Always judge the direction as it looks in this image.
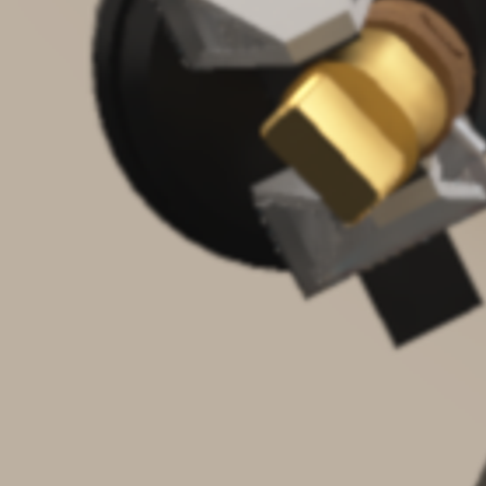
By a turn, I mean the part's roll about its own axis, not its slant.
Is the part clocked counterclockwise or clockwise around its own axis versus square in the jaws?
counterclockwise
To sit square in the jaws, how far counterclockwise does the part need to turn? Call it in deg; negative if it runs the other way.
-16.9
